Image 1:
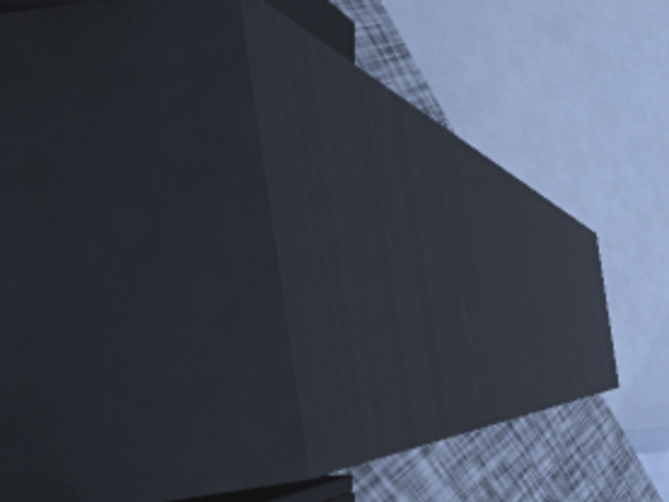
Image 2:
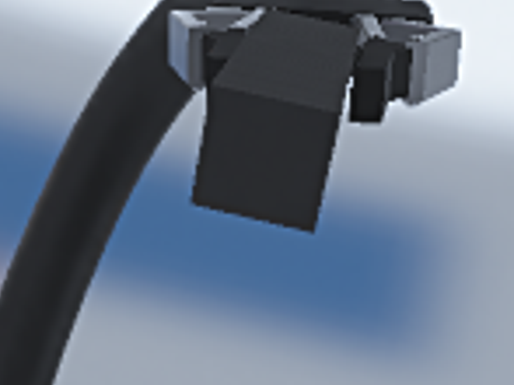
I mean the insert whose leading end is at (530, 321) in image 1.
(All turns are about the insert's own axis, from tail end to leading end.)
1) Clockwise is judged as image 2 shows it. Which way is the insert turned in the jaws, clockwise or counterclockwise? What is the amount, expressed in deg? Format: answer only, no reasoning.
Clockwise, 9°

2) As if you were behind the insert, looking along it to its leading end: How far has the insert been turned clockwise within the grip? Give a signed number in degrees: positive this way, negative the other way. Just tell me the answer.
-9
